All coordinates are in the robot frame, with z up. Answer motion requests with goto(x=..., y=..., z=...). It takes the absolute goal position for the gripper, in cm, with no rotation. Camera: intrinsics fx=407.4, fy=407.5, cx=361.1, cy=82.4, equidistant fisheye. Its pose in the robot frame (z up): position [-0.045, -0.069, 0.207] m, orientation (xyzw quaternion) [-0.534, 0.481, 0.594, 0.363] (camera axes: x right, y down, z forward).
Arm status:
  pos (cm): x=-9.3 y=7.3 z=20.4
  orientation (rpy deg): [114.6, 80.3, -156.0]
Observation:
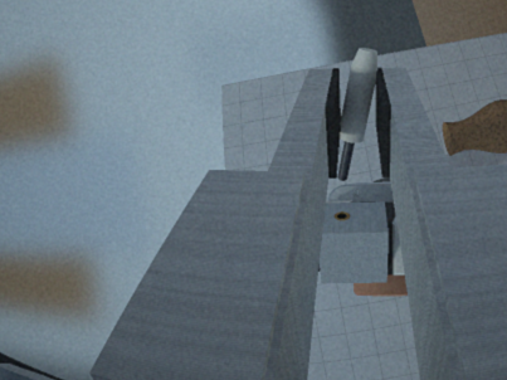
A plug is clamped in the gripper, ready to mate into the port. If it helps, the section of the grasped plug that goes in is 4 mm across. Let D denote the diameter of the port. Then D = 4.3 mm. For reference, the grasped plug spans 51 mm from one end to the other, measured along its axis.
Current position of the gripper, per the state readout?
x=-9.3 y=7.3 z=20.4
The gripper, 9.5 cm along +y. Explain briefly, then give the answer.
Now at x=-9.3 y=7.3 z=20.4
Move by x=0.0 y=9.5 z=0.0
x: -9.3 + 0.0 = -9.3
y: 7.3 + 9.5 = 16.8
z: 20.4 + 0.0 = 20.4
Final answer: goto(x=-9.3, y=16.8, z=20.4)
